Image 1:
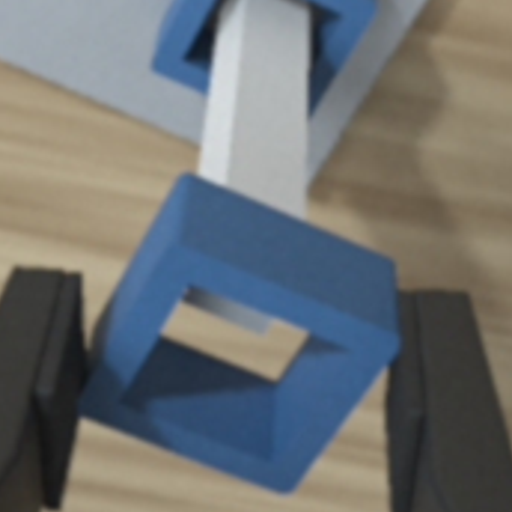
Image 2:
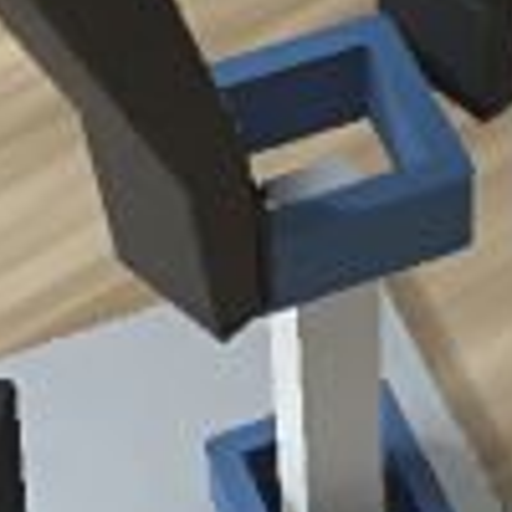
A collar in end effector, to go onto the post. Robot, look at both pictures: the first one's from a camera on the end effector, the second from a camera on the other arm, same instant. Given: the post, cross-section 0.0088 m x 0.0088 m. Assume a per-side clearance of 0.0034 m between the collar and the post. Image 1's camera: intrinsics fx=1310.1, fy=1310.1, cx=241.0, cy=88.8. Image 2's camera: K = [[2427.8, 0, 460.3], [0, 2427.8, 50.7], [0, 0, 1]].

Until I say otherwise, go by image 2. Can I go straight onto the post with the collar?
Yes. It's lined up and straight, so slide it straight on.
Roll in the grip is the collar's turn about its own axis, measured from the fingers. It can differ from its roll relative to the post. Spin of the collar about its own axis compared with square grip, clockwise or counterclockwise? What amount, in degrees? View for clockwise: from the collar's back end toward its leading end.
24° clockwise
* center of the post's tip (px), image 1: (241, 287)
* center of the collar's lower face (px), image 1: (239, 297)
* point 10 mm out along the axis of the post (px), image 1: (235, 360)
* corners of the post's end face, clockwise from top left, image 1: (219, 237), (303, 272), (262, 335), (180, 302)
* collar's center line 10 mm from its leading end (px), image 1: (233, 370)
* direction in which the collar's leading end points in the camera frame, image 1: [0.05, -0.51, 0.86]
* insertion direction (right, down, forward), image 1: [0.05, -0.51, 0.86]
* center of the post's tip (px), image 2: (319, 199)
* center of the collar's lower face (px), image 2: (323, 199)
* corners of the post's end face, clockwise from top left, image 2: (260, 181), (345, 153), (379, 218), (293, 247)
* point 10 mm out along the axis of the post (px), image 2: (316, 131)
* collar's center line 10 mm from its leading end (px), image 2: (320, 130)
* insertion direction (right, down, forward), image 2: [-0.02, 0.68, 0.73]
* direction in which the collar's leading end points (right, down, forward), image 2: [-0.01, 0.68, 0.73]
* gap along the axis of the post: 0.7 mm
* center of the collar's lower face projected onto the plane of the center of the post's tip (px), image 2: (323, 203)
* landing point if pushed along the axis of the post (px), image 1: (240, 292)
